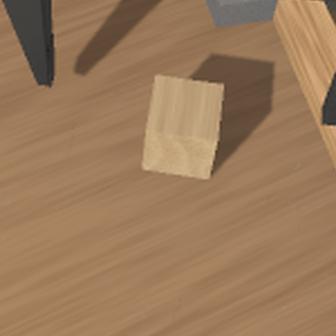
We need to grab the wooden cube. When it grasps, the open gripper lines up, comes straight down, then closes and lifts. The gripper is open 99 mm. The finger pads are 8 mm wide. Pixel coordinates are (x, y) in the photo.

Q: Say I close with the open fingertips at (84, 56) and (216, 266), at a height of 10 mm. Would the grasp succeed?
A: No.
